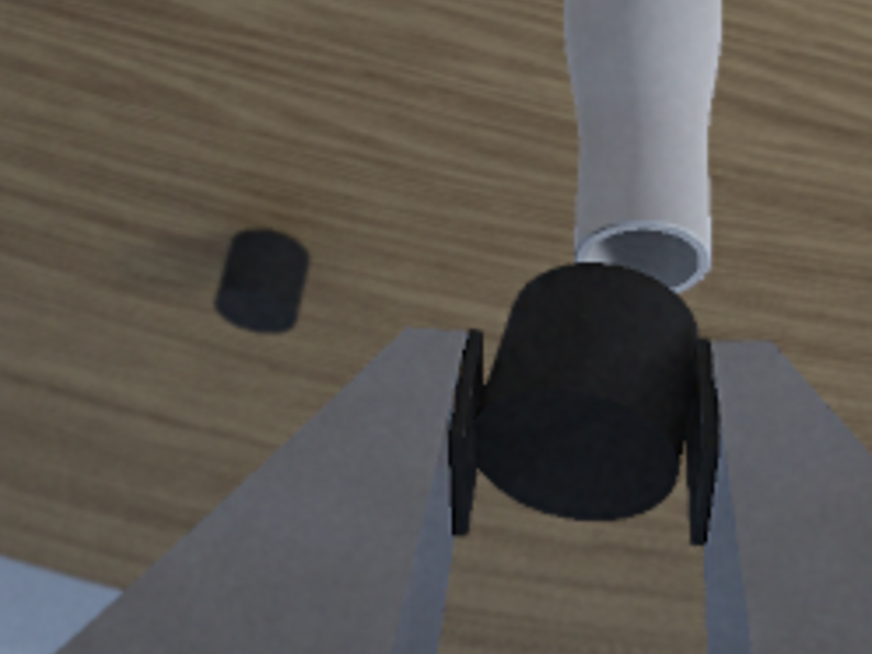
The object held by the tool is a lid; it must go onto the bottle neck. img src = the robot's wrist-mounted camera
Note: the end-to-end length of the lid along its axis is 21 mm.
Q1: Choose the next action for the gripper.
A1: Tilt the lid's back end 8° to the right and 13° away from the viewer, pivoting on its leading end. Move the lid 5 mm to the right and 4 mm away from the viewer. Then slide it straight on.
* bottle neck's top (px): (642, 263)
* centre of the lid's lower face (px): (604, 331)
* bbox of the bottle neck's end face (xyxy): [573, 222, 711, 300]
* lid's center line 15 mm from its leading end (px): (582, 419)
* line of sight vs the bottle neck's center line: 55°
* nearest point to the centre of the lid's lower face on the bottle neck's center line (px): (641, 349)
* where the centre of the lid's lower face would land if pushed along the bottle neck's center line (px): (607, 243)
